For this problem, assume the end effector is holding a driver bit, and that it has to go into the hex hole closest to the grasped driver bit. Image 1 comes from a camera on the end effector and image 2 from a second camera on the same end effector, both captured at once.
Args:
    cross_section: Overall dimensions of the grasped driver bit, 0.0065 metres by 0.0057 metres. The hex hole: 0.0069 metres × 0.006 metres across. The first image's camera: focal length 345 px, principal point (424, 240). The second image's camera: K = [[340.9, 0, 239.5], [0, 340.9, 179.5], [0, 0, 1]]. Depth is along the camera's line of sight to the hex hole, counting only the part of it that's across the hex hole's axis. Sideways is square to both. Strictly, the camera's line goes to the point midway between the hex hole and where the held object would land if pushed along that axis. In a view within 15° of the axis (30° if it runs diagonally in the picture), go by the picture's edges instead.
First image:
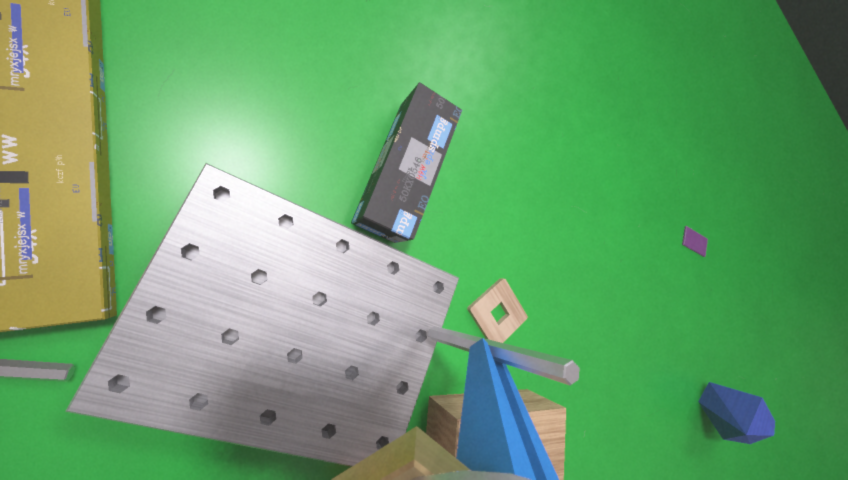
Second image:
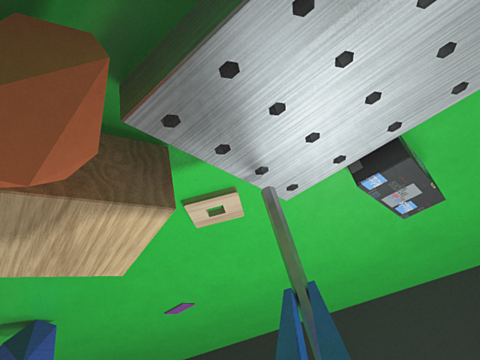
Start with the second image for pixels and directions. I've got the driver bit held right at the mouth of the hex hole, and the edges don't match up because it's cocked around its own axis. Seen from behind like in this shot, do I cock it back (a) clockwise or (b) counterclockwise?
b
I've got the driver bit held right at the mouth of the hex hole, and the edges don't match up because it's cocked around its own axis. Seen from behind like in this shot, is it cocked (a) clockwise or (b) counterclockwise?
a
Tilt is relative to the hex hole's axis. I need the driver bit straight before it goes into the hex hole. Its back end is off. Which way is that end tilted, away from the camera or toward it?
Away from the camera.
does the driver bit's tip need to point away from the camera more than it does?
yes
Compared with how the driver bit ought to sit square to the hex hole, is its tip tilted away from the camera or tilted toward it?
Toward it
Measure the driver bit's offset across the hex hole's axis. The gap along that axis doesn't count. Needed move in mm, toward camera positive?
4.0 mm
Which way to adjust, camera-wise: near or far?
Near.
